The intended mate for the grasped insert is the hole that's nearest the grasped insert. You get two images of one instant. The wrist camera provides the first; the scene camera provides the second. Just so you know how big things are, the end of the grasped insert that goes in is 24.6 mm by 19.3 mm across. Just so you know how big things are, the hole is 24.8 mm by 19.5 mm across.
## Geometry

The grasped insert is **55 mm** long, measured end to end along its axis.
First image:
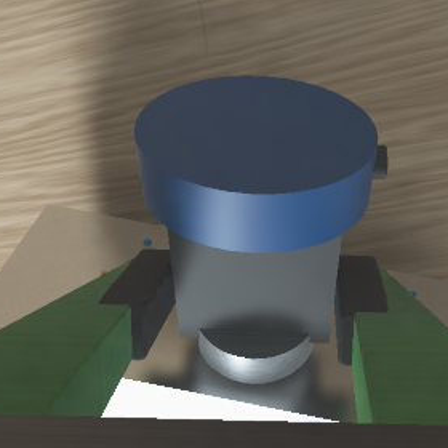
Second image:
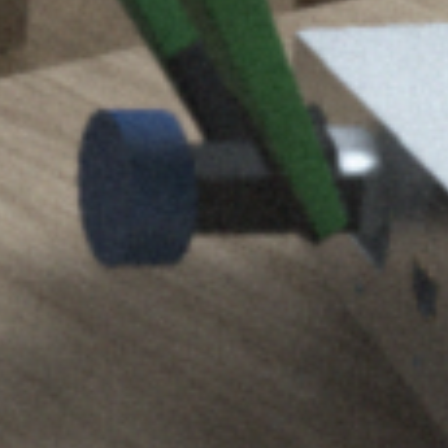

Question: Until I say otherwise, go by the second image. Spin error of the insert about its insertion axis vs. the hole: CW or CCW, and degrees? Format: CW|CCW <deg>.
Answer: CCW 9
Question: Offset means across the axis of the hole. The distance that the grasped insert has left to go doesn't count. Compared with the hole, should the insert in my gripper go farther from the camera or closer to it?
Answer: It should go farther from the camera.
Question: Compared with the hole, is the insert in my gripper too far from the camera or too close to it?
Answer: It's too close to the camera.
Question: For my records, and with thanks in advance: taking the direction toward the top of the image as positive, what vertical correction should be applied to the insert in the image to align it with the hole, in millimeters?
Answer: -6.7 mm
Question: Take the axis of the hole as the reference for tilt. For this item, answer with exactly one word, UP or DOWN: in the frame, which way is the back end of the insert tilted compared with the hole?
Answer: UP
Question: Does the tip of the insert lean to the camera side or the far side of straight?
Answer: It leans to the far side, by 4°.
